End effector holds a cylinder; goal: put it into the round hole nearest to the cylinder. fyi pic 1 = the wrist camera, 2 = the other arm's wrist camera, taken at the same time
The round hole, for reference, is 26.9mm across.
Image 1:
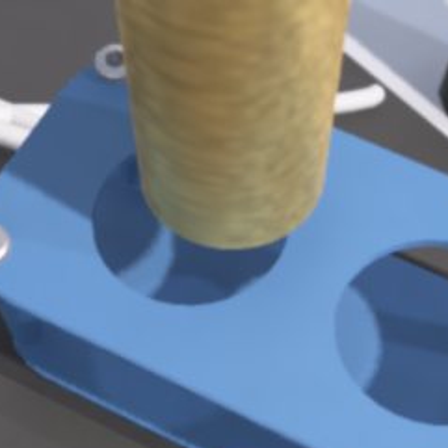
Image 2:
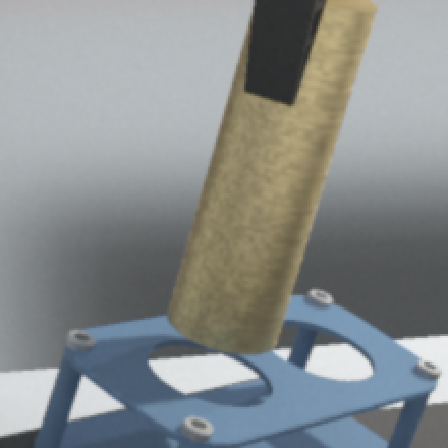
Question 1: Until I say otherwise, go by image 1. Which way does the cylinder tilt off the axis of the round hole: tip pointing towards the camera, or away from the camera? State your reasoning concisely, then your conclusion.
If it were straight, the cylinder would be seen about 38° from end-on
It's seen about 40° from end-on
Its back end leans 40 - 38 = 2° away from the camera, so its tip points towards the camera
=> Towards

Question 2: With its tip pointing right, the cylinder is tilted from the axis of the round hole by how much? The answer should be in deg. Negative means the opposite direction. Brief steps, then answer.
Tip at (232, 172)
20 mm back along its center line: (232, 44)
If it were straight, that would be at (231, 51)
The difference has a component of 1.6 px right
At about 9.36 px/mm, that's 1.6 / 9.36 = 0.2 mm
Its back end leans asin(0.2 / 20) = 1° that way, so its tip points left
=> -1

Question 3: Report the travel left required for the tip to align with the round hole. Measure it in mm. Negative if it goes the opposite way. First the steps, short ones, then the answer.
Tip at (232, 172), round hole at (190, 217)
Gap along the axis ≈ 7.6 mm
Pushed straight in, it lands at (232, 208)
Its miss has a component of 42.0 px right
Scale that way ≈ 7.36 px/mm
Offset = 42.0 / 7.36 = 5.7 mm
=> 5.7

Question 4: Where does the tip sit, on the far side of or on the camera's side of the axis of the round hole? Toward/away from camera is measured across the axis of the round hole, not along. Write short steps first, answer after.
Image 1: tip at (232, 172), round hole at (190, 217)
Image 2: tip at (222, 328), round hole at (210, 372)
Let g be the gap along the axis, d the offset away from image 1's camera, and s the offset to the right in image 1
s ≈ 5.7 mm
In image 1 it looks 5.2 mm out along the axis: 0.58 g + 0.82 d - 0.03 s = 5.2
In image 2 it looks 9.3 mm out along the axis: 0.91 g + 0.04 d + 0.42 s = 9.3
Solving: g = 7.5 mm, d = 1.2 mm
=> Far side
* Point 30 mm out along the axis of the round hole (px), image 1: (176, 44)
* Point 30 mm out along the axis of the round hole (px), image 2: (255, 242)
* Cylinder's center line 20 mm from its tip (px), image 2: (247, 241)
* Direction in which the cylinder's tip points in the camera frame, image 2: [-0.28, 0.93, 0.25]
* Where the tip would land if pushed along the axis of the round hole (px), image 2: (211, 360)

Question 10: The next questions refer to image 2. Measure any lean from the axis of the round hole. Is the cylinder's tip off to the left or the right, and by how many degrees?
The right, 3°
